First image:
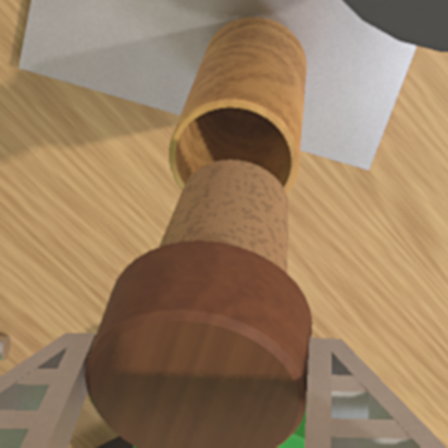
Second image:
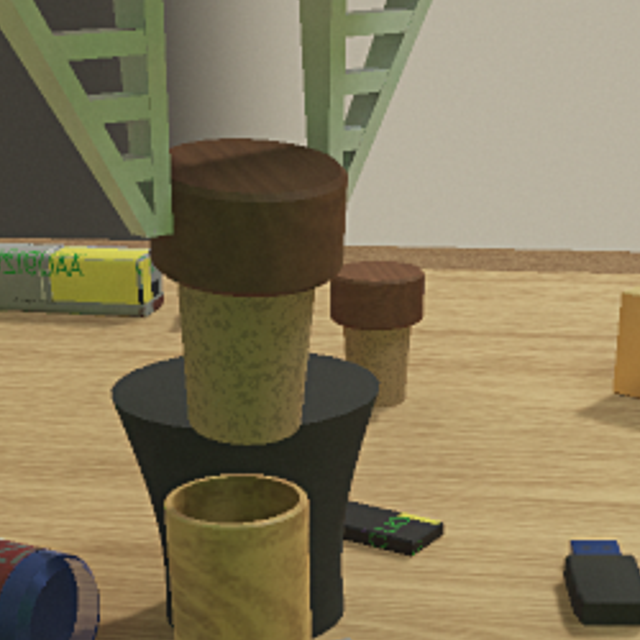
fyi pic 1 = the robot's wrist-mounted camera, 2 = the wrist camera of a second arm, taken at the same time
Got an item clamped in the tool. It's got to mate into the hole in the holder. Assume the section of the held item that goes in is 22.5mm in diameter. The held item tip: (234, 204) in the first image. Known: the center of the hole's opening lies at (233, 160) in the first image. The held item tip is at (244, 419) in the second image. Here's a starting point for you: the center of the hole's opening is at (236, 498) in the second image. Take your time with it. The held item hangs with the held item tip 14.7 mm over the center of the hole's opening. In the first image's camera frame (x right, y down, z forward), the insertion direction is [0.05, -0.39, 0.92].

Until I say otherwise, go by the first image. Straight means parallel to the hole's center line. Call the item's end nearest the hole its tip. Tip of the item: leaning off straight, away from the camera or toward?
Toward
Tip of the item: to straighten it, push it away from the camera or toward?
Away
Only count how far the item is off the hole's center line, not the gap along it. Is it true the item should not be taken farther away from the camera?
Yes
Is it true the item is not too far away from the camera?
No
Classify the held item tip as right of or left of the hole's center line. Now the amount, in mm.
right, 2.1 mm
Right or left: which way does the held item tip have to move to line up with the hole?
left
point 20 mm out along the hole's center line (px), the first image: (221, 213)
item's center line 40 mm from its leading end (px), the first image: (198, 377)
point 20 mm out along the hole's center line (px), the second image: (230, 390)
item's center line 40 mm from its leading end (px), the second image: (248, 187)
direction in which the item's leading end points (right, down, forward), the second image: [-0.05, 0.80, 0.59]
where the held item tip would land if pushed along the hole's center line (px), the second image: (248, 498)
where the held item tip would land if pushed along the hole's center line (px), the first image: (242, 166)
